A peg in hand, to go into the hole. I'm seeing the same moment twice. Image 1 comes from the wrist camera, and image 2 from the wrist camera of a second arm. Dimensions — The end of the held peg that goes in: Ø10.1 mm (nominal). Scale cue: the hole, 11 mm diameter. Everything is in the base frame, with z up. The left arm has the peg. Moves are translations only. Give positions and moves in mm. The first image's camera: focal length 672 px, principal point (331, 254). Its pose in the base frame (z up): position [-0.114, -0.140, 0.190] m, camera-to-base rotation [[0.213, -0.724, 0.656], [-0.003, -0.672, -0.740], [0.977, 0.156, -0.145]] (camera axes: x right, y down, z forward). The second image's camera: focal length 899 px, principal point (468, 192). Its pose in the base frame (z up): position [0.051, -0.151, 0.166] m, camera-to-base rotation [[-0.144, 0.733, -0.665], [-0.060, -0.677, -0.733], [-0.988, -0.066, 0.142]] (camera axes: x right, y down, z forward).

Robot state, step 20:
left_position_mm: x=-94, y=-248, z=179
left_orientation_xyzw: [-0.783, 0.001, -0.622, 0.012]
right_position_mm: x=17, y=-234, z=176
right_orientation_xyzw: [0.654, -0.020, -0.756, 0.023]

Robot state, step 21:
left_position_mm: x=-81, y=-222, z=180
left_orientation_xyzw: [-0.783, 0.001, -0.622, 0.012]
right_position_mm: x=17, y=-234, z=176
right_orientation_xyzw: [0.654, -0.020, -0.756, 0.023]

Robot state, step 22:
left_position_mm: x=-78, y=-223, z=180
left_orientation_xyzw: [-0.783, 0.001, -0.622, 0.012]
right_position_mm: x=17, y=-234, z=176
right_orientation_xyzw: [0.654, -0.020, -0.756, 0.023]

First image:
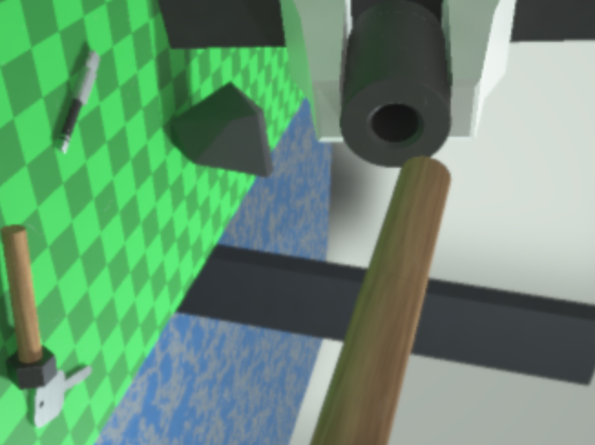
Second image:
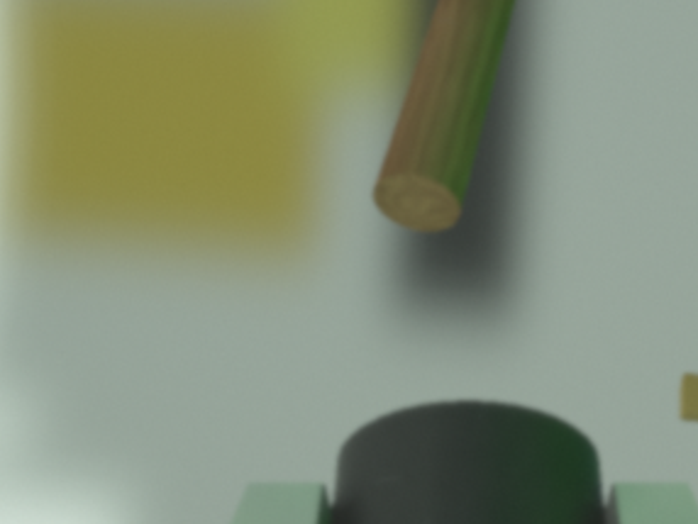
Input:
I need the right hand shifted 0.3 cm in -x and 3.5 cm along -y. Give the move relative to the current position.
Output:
x=-3, y=-35, z=0
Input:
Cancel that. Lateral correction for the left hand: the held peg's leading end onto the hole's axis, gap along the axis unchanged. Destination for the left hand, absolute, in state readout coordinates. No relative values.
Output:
x=-79, y=-231, z=175
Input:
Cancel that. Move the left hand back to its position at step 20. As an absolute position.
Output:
x=-94, y=-248, z=179
